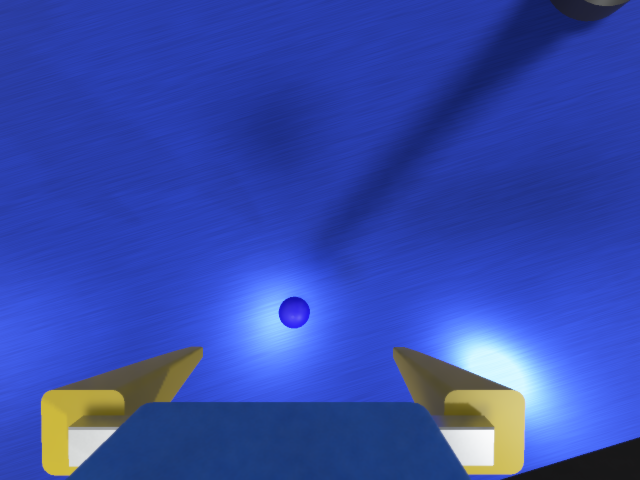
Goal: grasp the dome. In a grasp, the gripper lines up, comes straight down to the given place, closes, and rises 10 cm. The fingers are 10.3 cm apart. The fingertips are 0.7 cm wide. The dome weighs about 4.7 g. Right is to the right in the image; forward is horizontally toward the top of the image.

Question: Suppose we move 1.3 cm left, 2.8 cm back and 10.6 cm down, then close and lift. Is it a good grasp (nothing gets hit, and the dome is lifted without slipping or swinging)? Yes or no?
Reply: No
